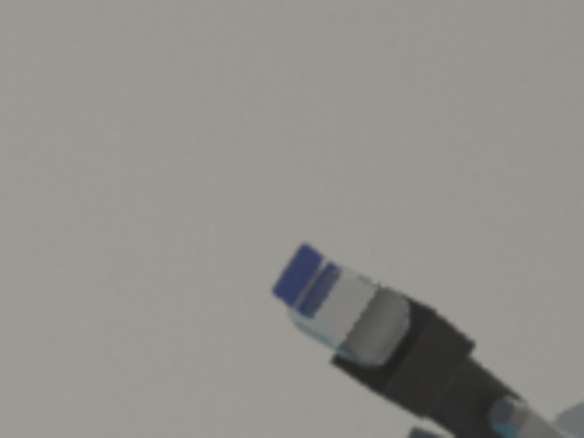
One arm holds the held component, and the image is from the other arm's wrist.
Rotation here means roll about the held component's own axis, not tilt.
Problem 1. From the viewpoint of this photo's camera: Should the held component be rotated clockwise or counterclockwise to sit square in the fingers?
Counterclockwise
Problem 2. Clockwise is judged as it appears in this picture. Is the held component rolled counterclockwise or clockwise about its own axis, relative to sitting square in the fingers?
Clockwise
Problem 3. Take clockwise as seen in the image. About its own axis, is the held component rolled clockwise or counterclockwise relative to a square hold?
Clockwise
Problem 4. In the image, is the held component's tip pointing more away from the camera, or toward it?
Toward
